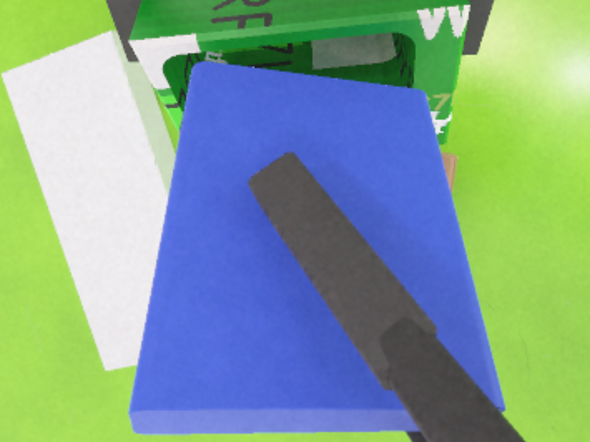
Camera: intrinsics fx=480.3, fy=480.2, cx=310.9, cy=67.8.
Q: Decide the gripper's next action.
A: Roll the grasped item 20 degrees counterclockwise, as seen from its rear end. Move the grasped item 2.6 mm left. Then guide it straight in.
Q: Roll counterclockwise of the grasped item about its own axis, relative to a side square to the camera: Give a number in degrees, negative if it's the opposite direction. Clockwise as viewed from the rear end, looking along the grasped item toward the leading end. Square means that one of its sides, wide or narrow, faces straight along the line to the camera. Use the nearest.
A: -14
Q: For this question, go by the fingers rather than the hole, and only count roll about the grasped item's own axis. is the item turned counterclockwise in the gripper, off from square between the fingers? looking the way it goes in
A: no
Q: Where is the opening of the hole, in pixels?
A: (293, 86)
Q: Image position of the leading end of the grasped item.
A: (305, 109)
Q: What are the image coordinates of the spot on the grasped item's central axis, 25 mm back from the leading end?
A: (308, 217)
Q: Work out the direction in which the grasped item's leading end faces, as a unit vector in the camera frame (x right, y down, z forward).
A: [-0.03, -0.73, 0.68]
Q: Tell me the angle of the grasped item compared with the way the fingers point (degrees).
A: 32
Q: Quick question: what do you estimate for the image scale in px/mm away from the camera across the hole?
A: 2.9
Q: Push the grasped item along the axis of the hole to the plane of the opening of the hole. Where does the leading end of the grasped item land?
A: (304, 86)
